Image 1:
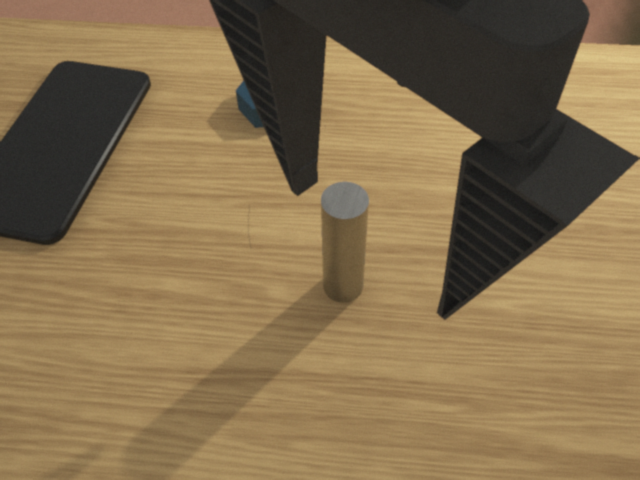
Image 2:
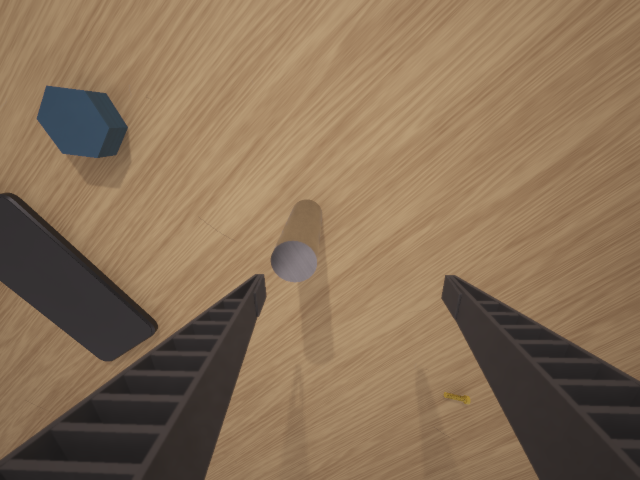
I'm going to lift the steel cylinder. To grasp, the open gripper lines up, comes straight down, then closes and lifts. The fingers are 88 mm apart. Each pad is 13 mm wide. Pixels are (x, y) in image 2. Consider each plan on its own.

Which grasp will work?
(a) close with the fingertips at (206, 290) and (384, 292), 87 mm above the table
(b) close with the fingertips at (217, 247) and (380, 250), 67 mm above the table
(b)
